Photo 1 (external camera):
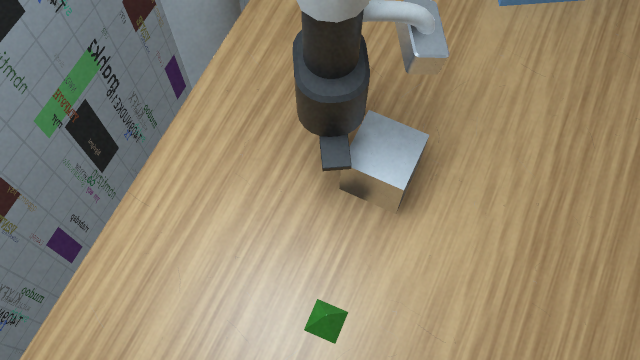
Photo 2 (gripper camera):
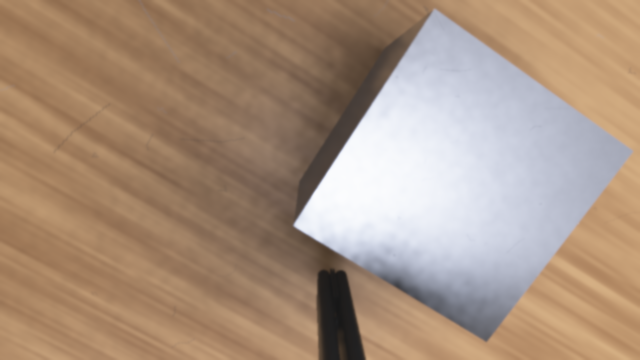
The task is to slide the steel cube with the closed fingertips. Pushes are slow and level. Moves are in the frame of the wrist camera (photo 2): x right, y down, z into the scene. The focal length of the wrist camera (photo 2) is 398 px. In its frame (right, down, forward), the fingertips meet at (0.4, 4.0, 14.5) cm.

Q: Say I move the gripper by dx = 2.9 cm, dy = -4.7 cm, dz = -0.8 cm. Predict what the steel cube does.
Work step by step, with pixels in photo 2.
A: The push goes from (331, 288) to (415, 159).
In photo 2, it goes mostly up.
The center of mass is at (426, 169). Projected to the push's height, it's at (413, 162).
The push's line passes through the center of mass.
Pushing up, through the center of mass, slides it with almost no turn.
Answer: It slides along with almost no turn.
